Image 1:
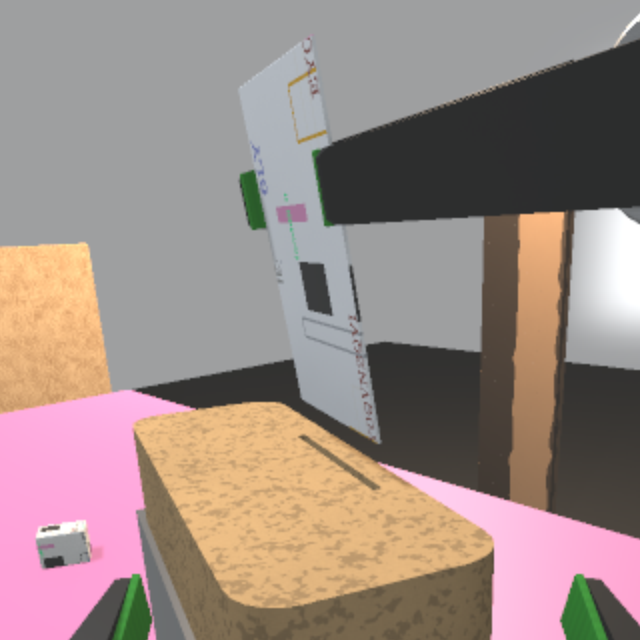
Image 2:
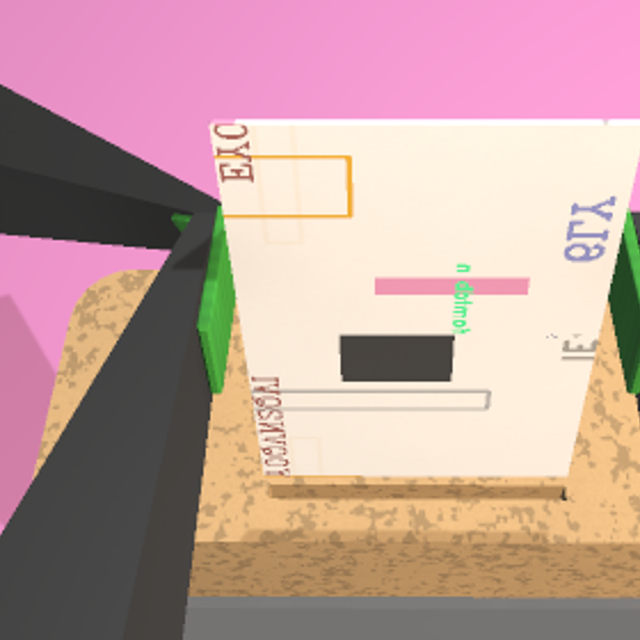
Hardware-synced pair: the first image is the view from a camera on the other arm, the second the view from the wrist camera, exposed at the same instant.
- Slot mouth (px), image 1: (334, 458)
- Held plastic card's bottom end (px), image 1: (336, 419)
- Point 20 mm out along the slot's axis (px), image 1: (331, 389)
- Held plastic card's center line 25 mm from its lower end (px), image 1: (320, 329)
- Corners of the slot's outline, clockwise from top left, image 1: (297, 436), (305, 434), (382, 488), (372, 490)
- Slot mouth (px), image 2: (417, 492)
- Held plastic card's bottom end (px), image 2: (415, 474)
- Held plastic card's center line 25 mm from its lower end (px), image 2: (418, 396)
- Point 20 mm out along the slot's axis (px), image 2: (420, 451)
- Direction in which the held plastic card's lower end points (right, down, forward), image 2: [0.00, 0.77, 0.64]
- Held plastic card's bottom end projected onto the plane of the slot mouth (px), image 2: (413, 497)
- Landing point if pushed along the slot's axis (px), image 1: (338, 459)
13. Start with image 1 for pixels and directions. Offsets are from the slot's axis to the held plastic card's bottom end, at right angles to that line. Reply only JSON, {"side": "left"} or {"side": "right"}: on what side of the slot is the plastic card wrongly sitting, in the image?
{"side": "right"}
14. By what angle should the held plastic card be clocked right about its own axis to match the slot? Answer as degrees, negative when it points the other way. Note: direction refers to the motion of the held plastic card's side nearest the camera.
0.0
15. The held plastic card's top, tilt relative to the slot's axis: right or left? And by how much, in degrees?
7.4 degrees left
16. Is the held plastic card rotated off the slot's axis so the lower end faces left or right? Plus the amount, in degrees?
7.4 degrees right
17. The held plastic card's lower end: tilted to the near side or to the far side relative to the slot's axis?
Far side
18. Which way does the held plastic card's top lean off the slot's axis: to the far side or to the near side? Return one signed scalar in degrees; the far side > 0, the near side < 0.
-3.6
